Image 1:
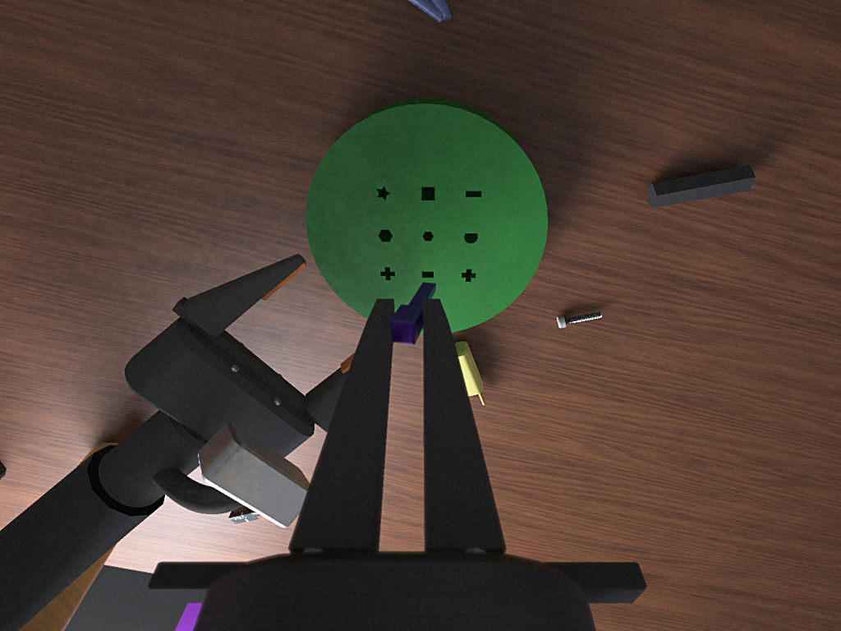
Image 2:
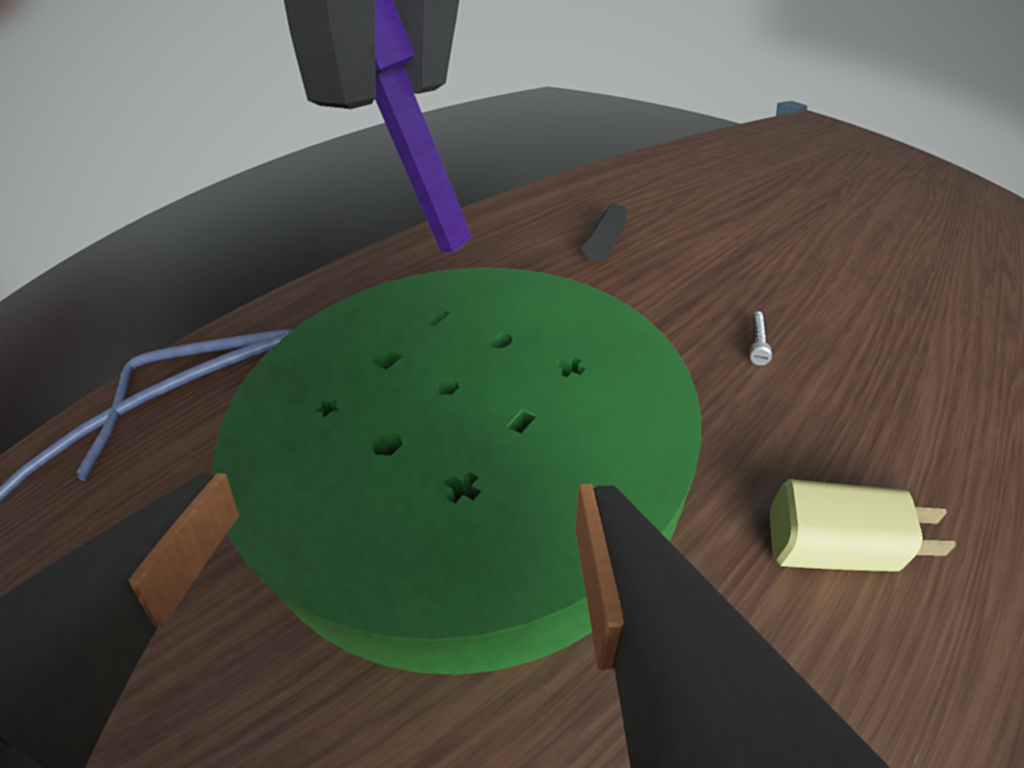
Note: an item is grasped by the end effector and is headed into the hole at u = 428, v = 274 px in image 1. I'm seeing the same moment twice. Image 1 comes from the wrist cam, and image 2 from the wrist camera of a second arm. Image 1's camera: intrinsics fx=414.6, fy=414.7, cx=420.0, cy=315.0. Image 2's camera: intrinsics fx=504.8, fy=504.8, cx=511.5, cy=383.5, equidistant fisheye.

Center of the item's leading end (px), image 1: [429, 286]
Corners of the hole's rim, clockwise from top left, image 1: [422, 271], [433, 271], [433, 277], [422, 277]
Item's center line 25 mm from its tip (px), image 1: [420, 301]
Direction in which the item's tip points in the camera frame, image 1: [0.19, -0.35, 0.92]
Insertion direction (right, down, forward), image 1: [0.06, -0.55, 0.84]
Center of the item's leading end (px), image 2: [456, 244]
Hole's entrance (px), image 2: [521, 420]
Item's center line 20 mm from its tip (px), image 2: [425, 170]
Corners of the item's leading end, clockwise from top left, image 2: [440, 252], [459, 236], [471, 236], [453, 252]
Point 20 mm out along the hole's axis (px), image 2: [518, 366]
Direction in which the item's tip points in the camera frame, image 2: [0.30, 0.72, 0.63]
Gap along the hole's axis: 48.7 mm
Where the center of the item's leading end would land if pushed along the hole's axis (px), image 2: [476, 391]
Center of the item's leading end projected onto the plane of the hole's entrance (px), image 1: [432, 249]
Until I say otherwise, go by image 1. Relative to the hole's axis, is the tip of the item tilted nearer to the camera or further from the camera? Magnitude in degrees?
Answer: 11.5° further
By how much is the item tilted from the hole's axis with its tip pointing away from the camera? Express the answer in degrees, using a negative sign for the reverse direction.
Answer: 11.5
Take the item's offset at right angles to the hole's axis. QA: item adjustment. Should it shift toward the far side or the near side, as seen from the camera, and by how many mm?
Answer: Far side, 18.4 mm
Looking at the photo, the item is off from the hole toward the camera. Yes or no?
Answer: Yes
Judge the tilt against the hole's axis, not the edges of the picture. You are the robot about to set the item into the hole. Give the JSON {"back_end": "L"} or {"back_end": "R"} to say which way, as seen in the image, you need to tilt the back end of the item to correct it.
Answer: {"back_end": "R"}
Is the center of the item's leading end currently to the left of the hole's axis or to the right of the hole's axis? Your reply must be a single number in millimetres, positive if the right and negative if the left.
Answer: 1.5
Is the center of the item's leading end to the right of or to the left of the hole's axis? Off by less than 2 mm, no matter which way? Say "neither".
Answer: neither
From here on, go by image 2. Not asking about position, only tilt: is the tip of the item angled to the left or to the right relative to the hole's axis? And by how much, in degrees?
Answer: 13.9° right
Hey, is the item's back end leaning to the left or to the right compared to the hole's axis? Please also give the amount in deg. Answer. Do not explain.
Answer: 13.9° left
